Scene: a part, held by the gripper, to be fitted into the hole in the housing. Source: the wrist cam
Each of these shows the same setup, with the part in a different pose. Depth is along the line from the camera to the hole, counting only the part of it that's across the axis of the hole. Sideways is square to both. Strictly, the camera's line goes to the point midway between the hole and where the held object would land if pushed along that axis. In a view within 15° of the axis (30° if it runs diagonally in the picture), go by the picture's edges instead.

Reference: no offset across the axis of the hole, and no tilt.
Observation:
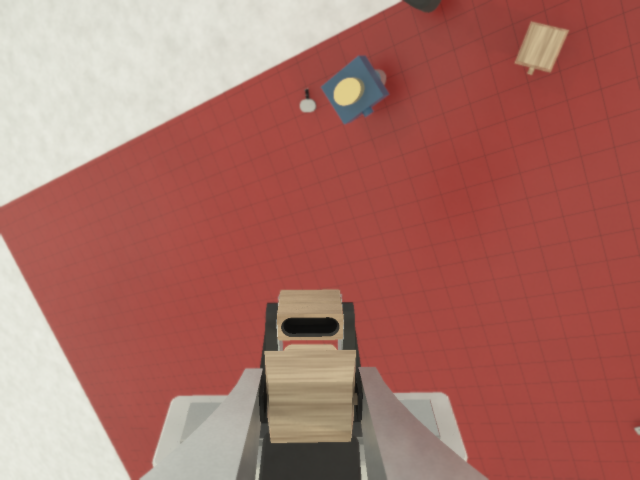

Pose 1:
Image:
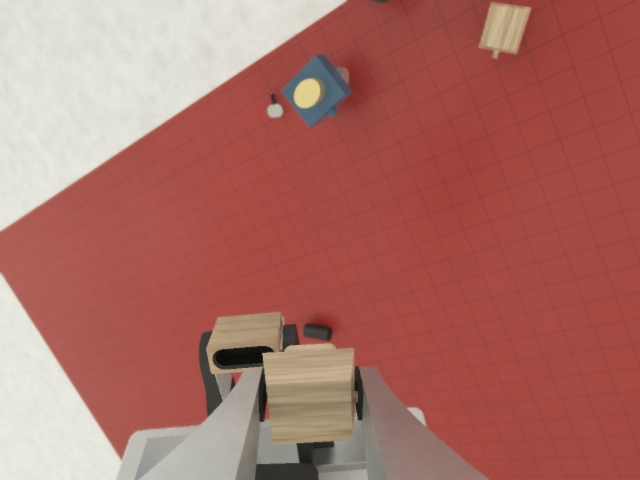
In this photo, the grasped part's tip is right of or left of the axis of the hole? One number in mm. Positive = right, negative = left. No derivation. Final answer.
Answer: 24.2

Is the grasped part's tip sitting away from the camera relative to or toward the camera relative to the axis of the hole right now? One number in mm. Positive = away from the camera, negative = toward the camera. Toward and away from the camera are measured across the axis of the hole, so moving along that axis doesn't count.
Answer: -6.5

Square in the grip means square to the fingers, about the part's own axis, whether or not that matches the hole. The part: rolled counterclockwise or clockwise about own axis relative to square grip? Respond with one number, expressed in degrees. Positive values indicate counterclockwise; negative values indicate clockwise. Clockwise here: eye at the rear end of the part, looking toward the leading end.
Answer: 3

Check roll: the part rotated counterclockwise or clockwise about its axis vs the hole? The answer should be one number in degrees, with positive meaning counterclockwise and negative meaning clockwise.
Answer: -2
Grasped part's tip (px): (310, 349)
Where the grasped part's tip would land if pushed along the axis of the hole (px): (310, 349)

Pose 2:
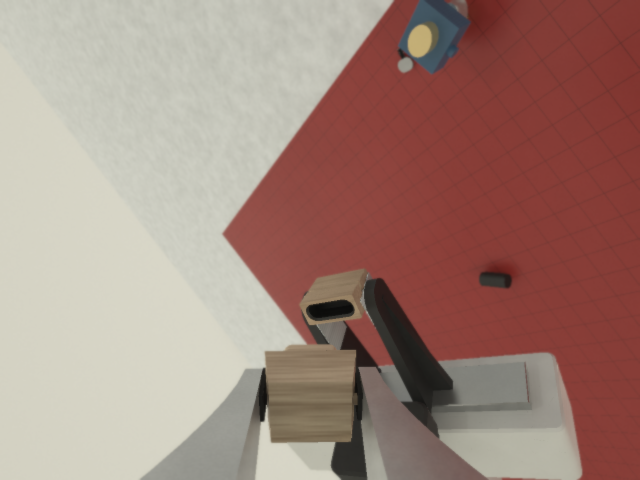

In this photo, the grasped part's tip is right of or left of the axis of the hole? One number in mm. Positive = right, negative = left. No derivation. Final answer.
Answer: 0.9

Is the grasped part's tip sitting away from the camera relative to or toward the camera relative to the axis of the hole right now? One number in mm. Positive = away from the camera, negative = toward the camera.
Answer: -5.8

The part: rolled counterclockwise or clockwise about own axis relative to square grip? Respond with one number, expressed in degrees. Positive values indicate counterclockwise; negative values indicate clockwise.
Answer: 0

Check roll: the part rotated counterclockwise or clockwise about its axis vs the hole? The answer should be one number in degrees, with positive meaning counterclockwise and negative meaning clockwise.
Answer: -23
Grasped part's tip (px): (310, 349)
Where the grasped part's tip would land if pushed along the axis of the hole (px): (336, 302)

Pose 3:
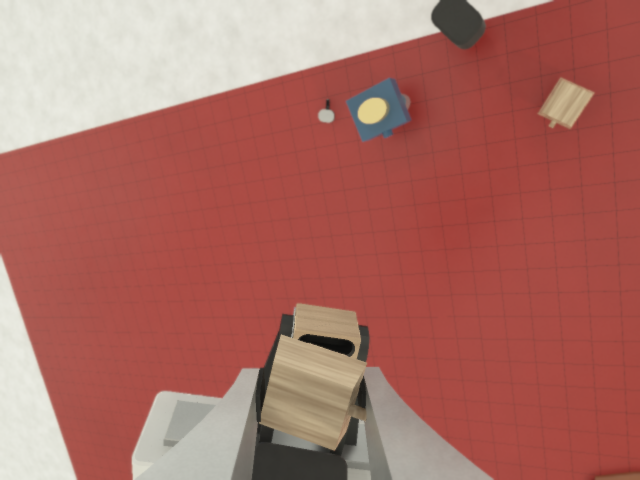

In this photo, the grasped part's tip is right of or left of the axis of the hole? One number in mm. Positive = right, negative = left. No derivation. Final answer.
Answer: -0.2

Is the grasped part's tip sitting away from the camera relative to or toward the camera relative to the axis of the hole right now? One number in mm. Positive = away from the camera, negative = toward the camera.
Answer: -4.3

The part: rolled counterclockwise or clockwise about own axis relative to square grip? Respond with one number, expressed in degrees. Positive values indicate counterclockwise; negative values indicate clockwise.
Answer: -14

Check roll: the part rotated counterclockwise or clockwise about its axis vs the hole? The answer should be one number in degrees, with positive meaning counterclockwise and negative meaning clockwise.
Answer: -3
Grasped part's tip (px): (326, 354)
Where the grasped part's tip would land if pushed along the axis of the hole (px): (324, 337)

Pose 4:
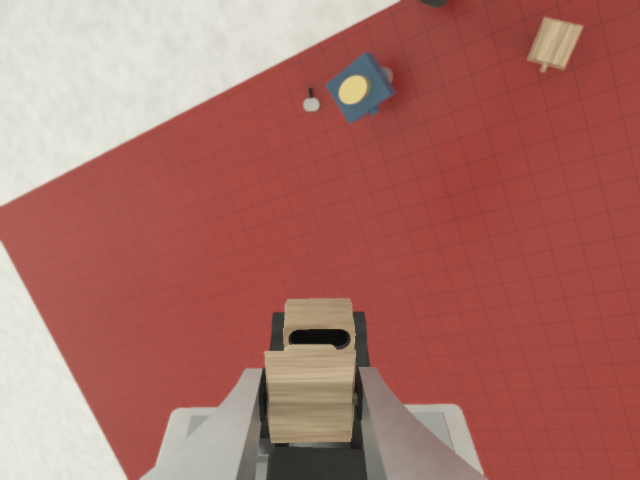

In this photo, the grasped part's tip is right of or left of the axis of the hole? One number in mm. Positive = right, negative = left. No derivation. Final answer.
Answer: -3.6

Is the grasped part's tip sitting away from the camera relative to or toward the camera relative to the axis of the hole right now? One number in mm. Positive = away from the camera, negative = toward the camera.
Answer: 1.6

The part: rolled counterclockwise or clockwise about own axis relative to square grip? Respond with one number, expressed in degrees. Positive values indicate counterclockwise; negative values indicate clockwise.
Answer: 0

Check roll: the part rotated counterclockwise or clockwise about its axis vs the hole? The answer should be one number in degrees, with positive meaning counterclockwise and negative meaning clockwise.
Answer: 0
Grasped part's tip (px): (310, 349)
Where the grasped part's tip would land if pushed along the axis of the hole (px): (310, 343)

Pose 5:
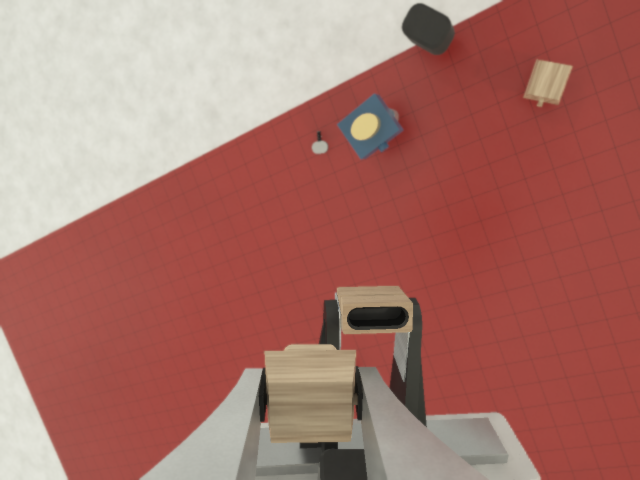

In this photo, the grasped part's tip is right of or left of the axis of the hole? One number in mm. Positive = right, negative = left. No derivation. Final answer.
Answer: -27.9

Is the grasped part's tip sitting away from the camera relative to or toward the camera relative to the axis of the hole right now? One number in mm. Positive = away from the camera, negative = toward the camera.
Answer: 2.5

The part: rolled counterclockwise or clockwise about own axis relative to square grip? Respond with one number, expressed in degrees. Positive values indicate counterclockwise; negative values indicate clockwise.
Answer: 0

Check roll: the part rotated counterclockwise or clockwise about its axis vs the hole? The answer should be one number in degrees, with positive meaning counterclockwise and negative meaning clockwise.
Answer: 0
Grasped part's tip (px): (310, 349)
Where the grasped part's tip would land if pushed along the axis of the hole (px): (310, 346)

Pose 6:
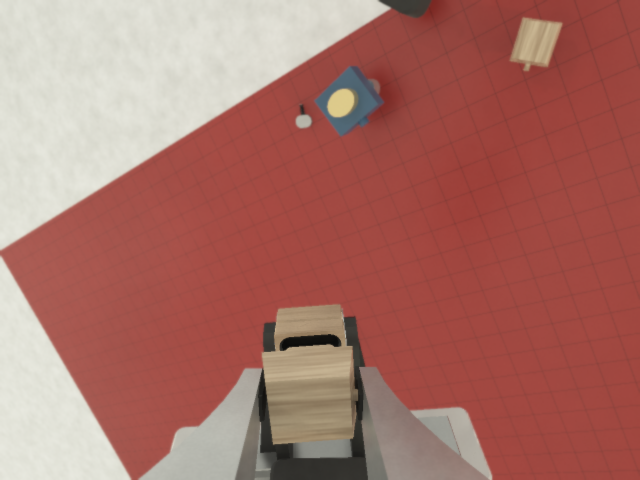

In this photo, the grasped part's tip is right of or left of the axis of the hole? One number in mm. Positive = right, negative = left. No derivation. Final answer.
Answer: 0.0

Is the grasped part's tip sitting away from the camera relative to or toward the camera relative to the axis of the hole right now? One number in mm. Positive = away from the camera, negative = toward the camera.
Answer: -0.1

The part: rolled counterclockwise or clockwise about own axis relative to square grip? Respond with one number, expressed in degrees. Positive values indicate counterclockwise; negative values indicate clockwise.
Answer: 4

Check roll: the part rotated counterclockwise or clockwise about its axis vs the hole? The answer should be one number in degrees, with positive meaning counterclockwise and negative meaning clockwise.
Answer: 0
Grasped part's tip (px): (310, 351)
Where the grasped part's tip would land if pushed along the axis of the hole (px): (310, 345)
